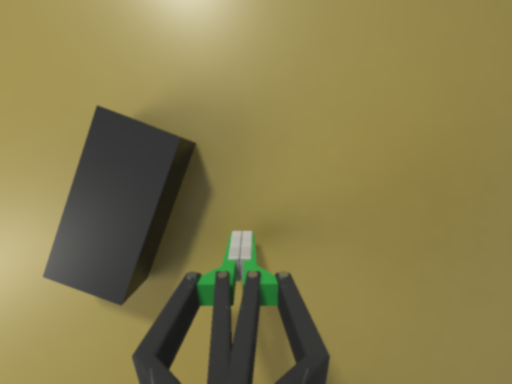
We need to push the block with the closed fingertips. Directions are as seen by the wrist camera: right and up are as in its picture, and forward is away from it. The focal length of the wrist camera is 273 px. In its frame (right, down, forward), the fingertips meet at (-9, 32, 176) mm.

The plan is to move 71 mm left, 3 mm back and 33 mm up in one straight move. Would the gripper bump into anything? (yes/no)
yes
